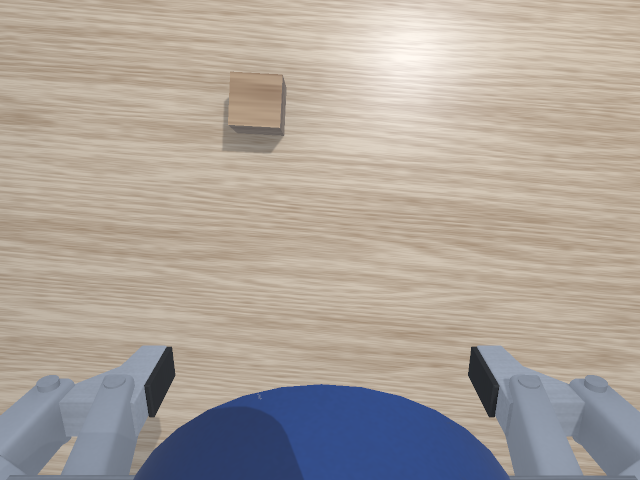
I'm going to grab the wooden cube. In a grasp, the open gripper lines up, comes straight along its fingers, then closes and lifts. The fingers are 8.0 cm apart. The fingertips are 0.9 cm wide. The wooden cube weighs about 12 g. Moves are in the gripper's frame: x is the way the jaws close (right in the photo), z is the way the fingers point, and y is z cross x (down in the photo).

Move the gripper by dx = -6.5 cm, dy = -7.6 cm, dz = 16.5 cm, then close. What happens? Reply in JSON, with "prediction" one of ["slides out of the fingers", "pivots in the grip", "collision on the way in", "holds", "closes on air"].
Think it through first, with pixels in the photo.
Open fingertips: (132, 73) and (275, 73)
Their height above the table: 1.1 cm
Way in: a finger hits the wooden cube at (282, 81).
Answer: {"prediction": "collision on the way in"}
